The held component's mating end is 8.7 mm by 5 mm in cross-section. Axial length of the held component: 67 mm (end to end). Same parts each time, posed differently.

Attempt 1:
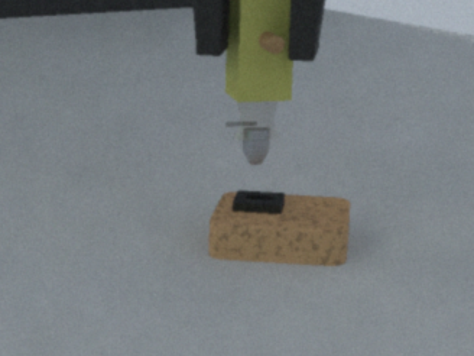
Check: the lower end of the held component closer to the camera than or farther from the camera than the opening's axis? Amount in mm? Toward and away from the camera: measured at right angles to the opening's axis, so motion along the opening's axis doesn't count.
closer, 3.2 mm
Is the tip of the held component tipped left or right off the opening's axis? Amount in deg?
0 degrees
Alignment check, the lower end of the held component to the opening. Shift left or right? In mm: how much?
right, 1.6 mm
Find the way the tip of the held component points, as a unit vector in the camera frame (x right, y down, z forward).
[-0.05, 0.98, 0.19]
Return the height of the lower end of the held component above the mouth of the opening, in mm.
12.3 mm

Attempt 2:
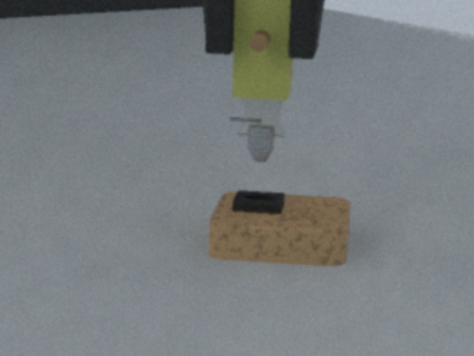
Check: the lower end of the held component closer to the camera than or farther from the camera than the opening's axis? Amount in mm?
farther, 0.1 mm
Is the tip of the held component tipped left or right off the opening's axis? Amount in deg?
0 degrees
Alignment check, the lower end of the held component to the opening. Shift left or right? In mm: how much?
right, 0.1 mm
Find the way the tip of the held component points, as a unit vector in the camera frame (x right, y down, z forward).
[-0.05, 0.98, 0.19]
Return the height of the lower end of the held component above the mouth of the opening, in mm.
12.4 mm

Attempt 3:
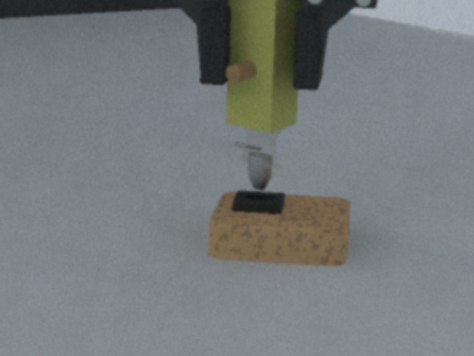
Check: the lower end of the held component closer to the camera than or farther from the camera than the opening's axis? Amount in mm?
farther, 3.8 mm
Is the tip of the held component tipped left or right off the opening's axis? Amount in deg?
0 degrees
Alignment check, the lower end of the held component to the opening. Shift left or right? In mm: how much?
right, 0.1 mm
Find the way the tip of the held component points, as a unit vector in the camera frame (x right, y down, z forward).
[-0.06, 0.98, 0.21]
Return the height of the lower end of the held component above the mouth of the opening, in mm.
1.8 mm

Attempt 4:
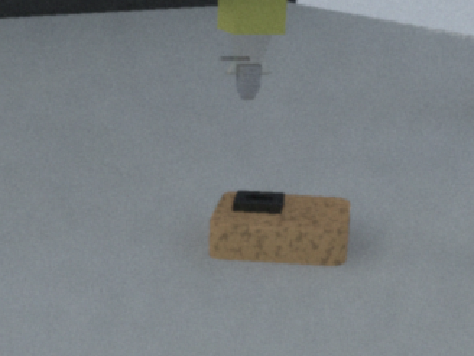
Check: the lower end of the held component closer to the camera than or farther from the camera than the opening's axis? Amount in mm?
farther, 4.6 mm
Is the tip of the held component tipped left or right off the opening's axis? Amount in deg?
left, 1 degree
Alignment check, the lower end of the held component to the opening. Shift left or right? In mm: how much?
right, 5.1 mm
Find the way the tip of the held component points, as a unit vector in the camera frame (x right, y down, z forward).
[-0.06, 0.99, 0.14]
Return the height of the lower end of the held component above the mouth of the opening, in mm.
32.0 mm
